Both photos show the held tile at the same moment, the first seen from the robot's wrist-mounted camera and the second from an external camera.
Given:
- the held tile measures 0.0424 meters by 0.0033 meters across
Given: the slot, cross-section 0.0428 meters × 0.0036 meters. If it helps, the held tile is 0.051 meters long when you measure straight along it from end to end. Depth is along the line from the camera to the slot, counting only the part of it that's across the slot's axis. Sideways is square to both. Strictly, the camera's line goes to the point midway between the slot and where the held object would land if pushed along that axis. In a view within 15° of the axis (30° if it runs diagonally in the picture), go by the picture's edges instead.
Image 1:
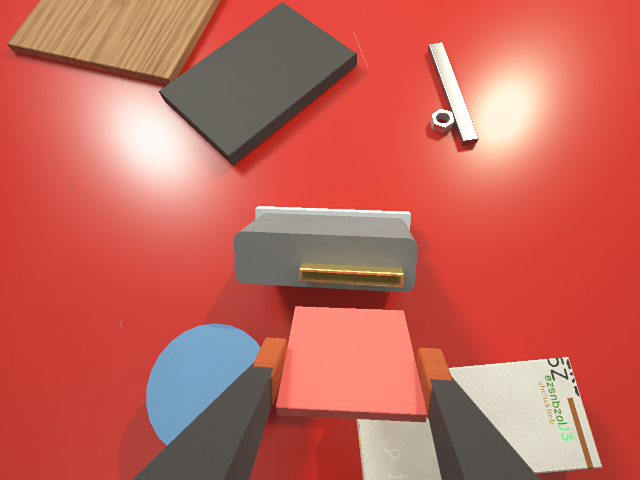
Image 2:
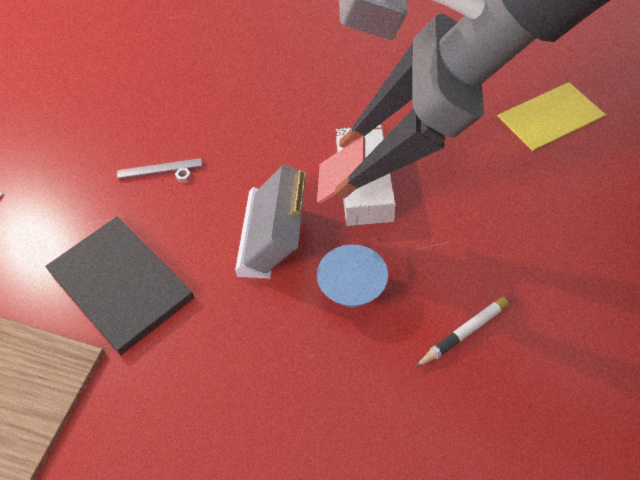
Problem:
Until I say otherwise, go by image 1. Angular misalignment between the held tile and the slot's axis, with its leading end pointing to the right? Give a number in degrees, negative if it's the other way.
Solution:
-3

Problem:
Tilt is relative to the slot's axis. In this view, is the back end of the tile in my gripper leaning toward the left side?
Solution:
No

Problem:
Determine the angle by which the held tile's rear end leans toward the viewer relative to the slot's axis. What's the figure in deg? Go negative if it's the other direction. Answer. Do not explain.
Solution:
-11

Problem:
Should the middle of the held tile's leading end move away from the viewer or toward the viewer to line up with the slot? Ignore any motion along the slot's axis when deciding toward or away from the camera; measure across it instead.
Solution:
Toward

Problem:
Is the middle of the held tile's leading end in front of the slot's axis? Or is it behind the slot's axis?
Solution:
Behind

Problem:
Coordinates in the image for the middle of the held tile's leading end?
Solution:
[349, 311]

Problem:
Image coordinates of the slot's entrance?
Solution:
[350, 277]

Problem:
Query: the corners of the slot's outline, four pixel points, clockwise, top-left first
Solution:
[302, 271], [400, 276], [400, 284], [302, 279]

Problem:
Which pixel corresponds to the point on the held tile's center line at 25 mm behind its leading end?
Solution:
[349, 353]

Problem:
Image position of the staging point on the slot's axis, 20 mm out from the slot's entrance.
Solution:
[349, 294]

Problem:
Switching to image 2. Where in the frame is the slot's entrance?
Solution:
[300, 191]

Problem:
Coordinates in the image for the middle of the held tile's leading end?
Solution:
[319, 183]

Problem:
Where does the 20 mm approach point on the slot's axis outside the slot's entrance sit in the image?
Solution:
[312, 179]

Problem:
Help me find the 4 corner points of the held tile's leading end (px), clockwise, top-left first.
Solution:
[319, 164], [322, 166], [319, 204], [316, 202]

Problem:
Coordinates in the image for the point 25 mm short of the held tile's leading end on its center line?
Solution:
[340, 170]

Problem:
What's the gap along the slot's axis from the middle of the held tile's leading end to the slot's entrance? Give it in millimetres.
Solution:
19.0 mm

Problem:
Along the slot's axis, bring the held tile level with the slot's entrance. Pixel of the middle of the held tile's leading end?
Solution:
[307, 194]

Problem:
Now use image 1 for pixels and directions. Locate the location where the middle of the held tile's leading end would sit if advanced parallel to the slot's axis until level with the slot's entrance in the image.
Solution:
[350, 294]
